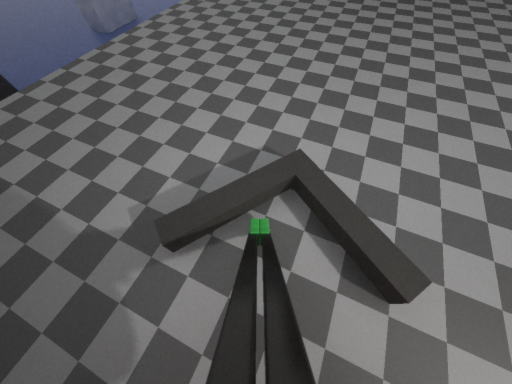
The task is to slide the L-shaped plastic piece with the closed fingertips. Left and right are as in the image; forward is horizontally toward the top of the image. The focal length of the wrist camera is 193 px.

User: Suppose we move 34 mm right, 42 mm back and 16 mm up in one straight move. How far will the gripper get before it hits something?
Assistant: All the way
